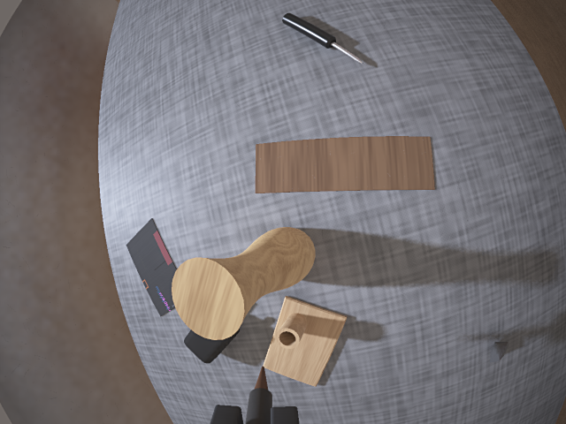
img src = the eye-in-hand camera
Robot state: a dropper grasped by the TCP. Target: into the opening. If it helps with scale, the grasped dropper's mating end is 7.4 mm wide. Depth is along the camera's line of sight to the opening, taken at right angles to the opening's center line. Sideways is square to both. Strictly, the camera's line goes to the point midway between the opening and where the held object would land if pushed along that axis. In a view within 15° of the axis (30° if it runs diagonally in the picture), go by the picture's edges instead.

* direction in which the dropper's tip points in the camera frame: [-0.05, 0.03, 1.00]
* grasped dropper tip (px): [263, 367]
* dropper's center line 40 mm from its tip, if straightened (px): [229, 414]
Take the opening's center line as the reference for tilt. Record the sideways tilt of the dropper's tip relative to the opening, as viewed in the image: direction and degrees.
Left, 15°
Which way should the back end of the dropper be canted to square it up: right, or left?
It should be canted left.
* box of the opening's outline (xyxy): [279, 331, 295, 346]
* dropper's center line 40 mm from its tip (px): [259, 418]
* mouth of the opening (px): [287, 338]
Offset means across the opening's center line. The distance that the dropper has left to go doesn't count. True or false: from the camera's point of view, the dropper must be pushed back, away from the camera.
False
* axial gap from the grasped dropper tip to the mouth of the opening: 36 mm
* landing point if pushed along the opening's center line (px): [282, 338]
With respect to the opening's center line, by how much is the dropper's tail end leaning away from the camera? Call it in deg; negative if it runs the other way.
-9
